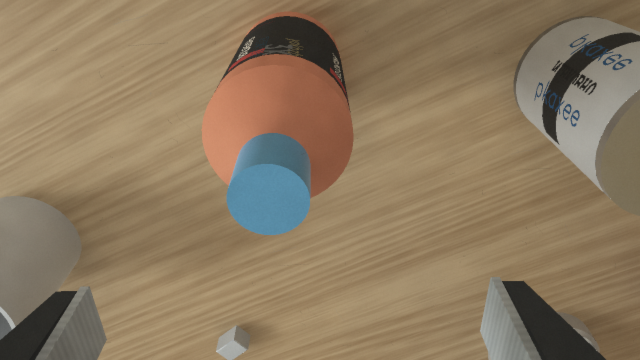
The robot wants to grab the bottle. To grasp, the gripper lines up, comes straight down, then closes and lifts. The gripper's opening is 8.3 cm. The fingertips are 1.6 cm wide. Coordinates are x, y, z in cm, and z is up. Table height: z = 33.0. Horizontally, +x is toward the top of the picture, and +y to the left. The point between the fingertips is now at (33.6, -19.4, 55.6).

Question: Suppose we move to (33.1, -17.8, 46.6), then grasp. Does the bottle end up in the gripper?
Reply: Yes

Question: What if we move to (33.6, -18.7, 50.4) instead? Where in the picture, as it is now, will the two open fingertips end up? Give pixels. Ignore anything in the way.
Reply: (139, 191) and (408, 185)
